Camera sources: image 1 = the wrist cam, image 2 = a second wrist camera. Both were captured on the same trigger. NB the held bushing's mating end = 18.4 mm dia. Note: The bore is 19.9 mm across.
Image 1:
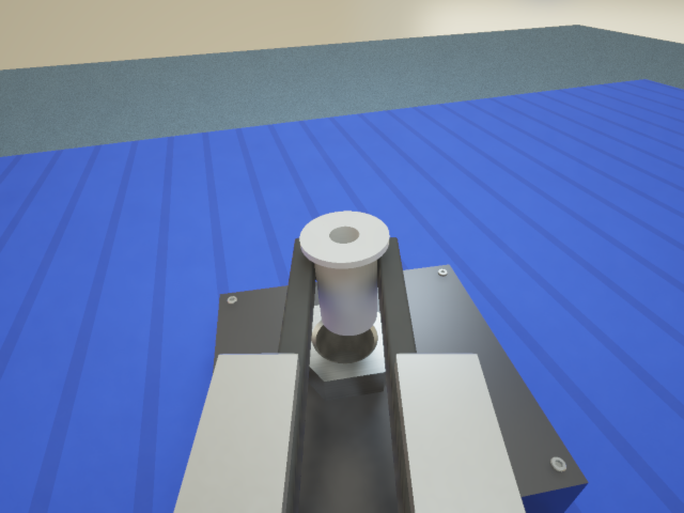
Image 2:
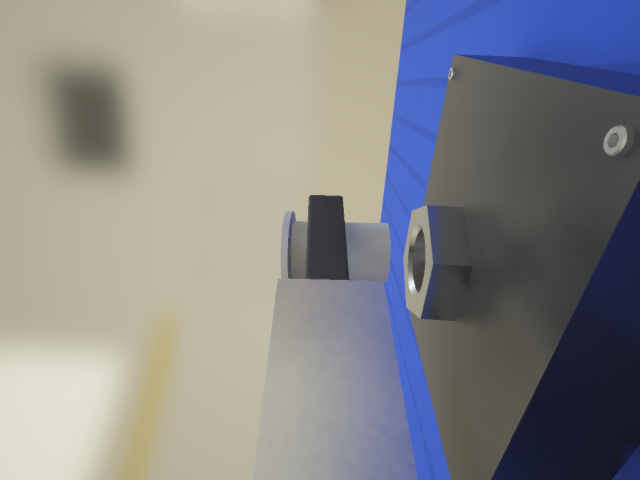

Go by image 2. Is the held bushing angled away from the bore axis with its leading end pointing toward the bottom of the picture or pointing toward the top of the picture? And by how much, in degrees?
up, 1.8 degrees
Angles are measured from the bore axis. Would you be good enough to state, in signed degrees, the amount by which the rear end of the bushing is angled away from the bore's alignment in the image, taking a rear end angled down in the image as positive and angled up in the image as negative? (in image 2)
+1.8°
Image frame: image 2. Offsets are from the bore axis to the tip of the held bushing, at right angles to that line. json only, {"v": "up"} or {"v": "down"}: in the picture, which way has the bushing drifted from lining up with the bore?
{"v": "up"}
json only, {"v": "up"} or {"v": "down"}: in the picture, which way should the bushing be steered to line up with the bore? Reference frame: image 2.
{"v": "down"}
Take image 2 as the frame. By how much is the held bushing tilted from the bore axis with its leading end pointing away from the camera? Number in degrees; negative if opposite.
-1.4
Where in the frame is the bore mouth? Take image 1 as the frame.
[344, 336]
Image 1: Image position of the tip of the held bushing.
[349, 314]
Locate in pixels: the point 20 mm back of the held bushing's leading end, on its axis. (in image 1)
[346, 266]
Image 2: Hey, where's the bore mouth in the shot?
[415, 260]
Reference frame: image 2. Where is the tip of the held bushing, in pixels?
[386, 252]
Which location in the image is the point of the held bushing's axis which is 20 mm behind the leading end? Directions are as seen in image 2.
[322, 250]
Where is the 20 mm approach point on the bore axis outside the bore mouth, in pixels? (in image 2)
[351, 256]
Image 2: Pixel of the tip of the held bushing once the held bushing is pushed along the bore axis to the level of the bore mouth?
[416, 254]
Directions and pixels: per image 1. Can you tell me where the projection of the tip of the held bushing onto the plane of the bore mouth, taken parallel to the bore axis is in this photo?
[349, 333]
